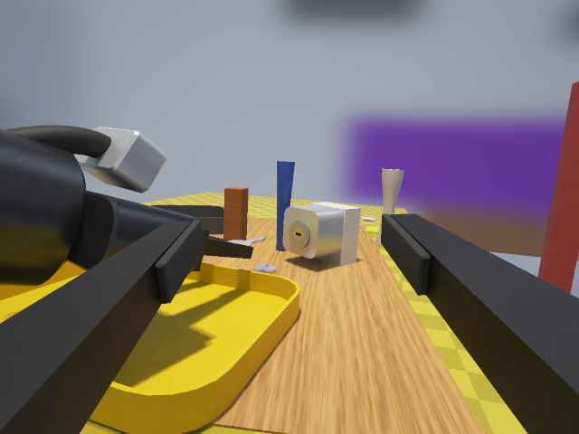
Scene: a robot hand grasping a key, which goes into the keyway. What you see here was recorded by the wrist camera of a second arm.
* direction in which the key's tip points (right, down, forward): [0.57, -0.10, 0.81]
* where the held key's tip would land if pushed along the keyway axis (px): (297, 234)
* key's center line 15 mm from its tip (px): (253, 241)
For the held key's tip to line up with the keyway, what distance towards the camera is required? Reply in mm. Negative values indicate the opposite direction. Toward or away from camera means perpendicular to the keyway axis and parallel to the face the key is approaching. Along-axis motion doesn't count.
2
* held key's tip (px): (264, 238)
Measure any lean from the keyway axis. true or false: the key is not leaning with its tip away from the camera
false
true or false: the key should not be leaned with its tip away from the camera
true
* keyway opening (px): (298, 234)
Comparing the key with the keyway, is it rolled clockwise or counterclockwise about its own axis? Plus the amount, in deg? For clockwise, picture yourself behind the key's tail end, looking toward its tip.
Hard to tell from this view: somewhere between 19° clockwise and 25° counterclockwise. A closer look or another angle would help.
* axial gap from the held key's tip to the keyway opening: 42 mm
